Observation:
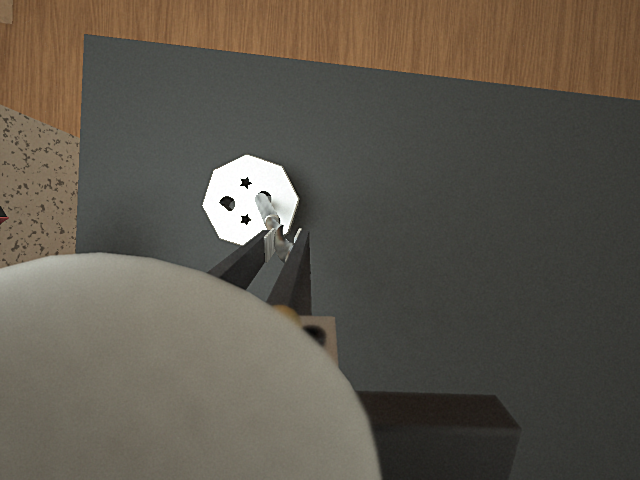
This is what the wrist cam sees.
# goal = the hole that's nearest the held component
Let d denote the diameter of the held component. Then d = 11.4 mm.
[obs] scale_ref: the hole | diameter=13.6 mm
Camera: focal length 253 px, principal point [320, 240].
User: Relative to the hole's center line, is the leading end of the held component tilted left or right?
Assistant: left

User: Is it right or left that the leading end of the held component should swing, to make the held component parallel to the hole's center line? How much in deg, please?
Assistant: right, 16°

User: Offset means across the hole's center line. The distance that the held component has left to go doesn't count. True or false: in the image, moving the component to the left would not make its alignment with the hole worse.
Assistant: False

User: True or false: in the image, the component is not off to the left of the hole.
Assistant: False

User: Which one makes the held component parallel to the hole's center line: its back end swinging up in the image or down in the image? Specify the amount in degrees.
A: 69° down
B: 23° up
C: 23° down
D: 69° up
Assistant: B

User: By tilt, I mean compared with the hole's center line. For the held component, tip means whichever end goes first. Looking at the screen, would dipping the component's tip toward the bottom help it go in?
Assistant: Yes
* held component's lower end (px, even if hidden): [260, 199]
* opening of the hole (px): [263, 198]
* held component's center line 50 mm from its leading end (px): [271, 219]
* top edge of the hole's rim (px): [263, 190]
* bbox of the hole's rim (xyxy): [256, 190, 271, 205]
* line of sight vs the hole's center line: 11°
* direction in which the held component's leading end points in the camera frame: [-0.34, -0.42, 0.84]
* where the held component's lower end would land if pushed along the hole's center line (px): [262, 200]
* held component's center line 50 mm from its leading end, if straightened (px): [249, 189]
